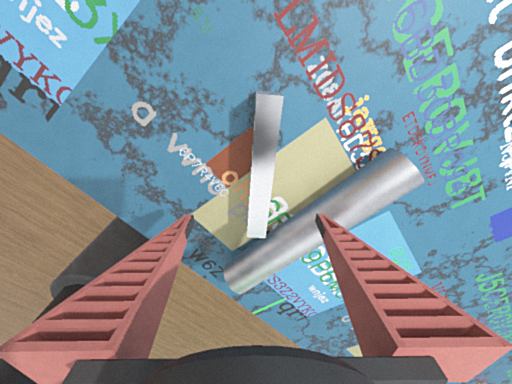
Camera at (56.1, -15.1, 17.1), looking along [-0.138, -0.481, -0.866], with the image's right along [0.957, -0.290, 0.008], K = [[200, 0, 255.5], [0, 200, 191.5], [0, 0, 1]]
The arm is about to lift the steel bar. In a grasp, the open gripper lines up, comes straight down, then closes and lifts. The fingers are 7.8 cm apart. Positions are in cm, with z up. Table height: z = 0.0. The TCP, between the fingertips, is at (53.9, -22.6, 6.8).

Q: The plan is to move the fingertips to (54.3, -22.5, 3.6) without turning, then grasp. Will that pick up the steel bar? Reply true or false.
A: false

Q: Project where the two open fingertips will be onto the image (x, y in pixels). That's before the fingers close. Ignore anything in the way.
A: (209, 190) and (309, 189)

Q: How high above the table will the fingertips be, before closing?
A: 3.6 cm

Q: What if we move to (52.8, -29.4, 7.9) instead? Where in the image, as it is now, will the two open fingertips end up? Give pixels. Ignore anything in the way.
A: (216, 297) and (318, 296)

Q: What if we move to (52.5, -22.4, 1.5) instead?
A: (194, 182) and (282, 181)

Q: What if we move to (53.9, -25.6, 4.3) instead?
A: (218, 227) and (312, 226)

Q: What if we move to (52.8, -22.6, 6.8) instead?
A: (179, 221) and (299, 221)
